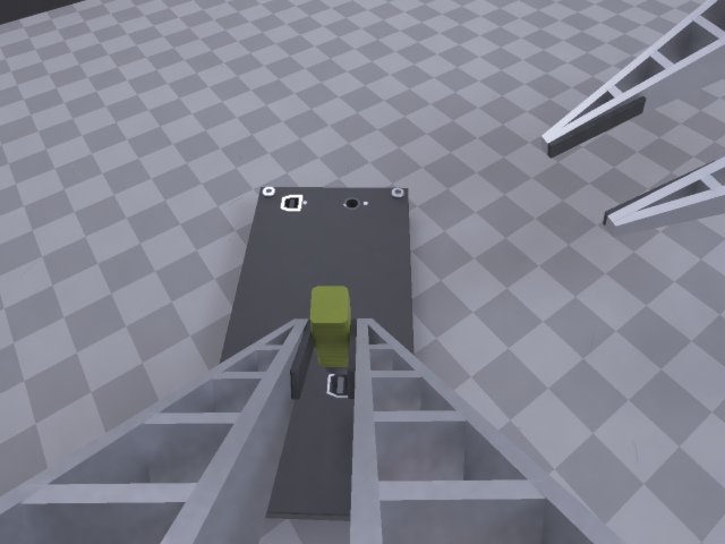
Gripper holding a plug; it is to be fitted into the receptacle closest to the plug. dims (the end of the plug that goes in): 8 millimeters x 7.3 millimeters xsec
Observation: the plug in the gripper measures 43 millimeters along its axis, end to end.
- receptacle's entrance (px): (340, 384)
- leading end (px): (337, 363)
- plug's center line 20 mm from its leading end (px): (334, 339)
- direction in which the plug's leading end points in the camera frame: [0.00, 0.55, 0.83]
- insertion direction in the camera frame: [0.02, 0.57, 0.82]
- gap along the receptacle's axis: 16 mm
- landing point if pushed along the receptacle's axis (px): (340, 380)

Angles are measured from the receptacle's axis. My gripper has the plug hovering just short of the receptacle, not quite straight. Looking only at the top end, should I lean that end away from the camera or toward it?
Away from the camera.

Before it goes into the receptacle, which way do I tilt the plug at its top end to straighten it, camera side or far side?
Far side

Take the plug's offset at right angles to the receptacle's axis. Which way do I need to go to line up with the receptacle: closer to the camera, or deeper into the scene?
Closer to the camera.

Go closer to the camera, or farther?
Closer.

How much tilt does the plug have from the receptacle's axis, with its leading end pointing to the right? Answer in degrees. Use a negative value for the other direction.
-1
